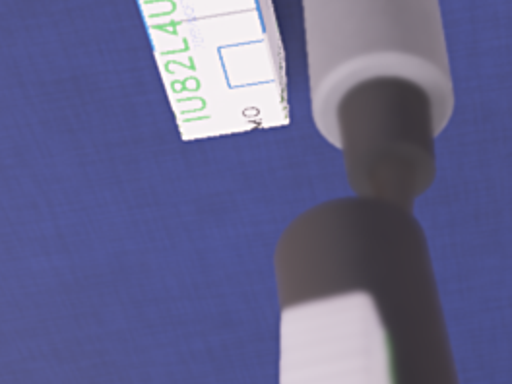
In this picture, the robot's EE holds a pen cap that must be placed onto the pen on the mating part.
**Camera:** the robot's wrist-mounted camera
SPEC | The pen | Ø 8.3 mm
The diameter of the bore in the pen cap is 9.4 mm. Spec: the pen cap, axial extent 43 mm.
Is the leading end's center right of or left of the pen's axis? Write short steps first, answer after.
Leading end at (350, 252), pen at (397, 218)
Gap along the axis ≈ 3.1 mm
Pushed straight on, it lands at (347, 224)
Its miss has a component of 49.8 px left
Scale that way ≈ 12.22 px/mm
Offset = 49.8 / 12.22 = 4.1 mm
Answer: left
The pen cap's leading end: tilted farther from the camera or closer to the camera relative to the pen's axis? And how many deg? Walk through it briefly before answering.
If it were straight, the pen cap would be seen about 49° from end-on
It's seen about 43° from end-on
Its rear end leans 49 - 43 = 6° closer to the camera, so its leading end points farther from the camera
Answer: 6° farther
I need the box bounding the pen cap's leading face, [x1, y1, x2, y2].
[274, 193, 425, 307]
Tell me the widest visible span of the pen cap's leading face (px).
153
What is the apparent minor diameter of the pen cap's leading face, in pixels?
111
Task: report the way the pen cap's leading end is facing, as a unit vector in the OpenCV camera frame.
[-0.13, -0.71, 0.69]
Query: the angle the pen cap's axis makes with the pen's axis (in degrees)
7
